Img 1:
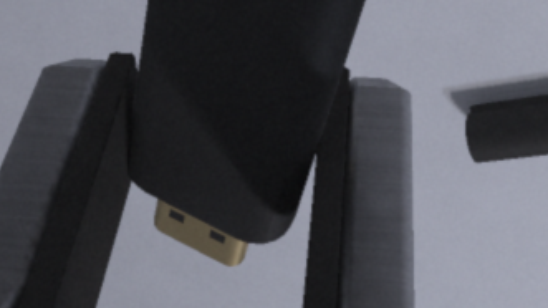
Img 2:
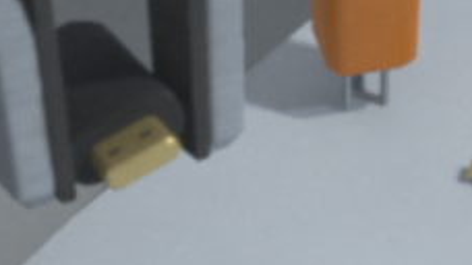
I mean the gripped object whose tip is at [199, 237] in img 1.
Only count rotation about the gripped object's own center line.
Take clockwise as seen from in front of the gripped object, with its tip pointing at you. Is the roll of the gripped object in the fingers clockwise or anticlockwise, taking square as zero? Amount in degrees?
18 deg anticlockwise
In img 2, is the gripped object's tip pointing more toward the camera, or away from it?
Toward
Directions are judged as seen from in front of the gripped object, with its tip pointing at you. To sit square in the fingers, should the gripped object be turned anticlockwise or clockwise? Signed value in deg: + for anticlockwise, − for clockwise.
-18
